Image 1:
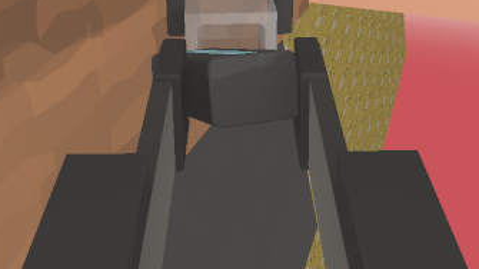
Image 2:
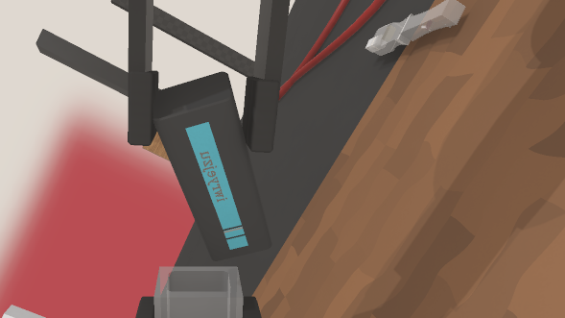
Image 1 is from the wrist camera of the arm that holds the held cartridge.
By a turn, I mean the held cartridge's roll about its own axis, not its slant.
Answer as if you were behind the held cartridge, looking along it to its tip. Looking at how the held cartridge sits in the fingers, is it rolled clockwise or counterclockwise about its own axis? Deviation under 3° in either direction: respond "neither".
Counterclockwise
